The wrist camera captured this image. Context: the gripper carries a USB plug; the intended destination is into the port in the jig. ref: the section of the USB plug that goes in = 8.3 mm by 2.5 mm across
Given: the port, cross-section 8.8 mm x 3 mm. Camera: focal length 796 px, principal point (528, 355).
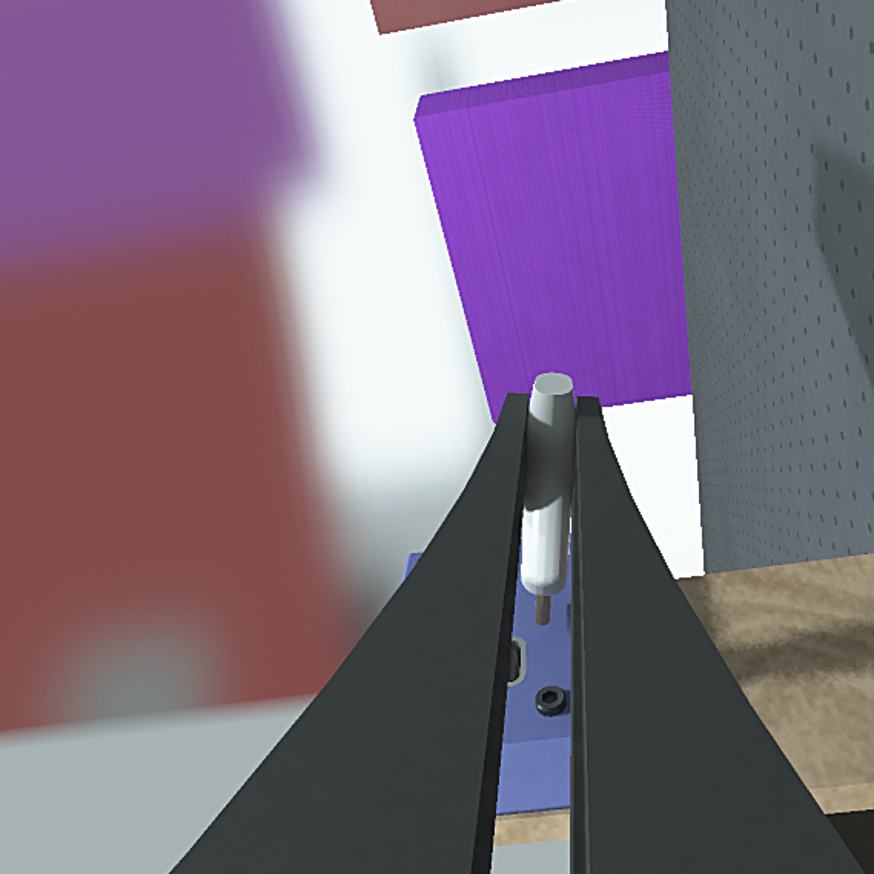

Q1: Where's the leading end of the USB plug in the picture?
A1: (542, 609)
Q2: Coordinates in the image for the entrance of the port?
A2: (511, 661)
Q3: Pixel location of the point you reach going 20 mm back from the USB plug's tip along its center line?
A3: (547, 511)
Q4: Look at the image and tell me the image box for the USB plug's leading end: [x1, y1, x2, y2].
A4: [534, 593, 550, 626]
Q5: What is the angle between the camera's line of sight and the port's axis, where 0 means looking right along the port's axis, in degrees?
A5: 45°
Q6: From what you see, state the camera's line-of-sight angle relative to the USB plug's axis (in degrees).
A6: 49°
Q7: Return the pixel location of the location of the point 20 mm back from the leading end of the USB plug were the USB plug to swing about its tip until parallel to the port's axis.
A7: (522, 514)
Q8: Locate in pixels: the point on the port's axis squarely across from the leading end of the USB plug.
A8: (508, 647)
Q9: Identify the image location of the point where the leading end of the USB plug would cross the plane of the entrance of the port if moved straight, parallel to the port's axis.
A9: (545, 622)
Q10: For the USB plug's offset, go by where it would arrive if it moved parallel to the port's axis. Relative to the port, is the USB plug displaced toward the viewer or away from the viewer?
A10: Away from the viewer
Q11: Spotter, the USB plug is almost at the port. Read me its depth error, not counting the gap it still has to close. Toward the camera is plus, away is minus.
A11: -6.7 mm
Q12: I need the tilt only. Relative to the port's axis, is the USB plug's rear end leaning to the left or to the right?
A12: Right
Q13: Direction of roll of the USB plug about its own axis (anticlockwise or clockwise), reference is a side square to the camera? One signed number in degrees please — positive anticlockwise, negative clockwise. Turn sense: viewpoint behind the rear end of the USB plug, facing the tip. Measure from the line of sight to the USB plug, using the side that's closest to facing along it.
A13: 0
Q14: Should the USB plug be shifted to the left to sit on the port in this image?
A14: Yes
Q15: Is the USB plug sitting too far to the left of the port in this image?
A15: No
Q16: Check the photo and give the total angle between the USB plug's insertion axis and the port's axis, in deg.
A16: 12°
